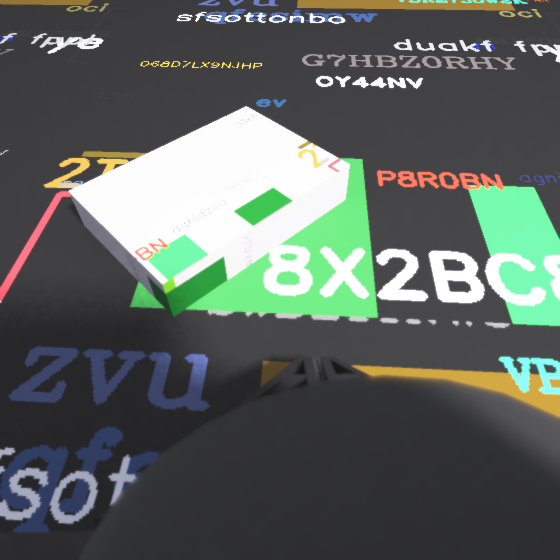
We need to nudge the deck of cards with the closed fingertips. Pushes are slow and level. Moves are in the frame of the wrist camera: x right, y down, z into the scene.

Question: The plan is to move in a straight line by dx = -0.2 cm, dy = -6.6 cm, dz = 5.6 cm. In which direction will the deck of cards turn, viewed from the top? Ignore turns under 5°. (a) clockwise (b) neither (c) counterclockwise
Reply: c

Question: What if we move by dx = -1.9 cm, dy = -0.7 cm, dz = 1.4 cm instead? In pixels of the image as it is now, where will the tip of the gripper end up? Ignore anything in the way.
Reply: [251, 345]

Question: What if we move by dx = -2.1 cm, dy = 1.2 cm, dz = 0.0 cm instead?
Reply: [243, 418]
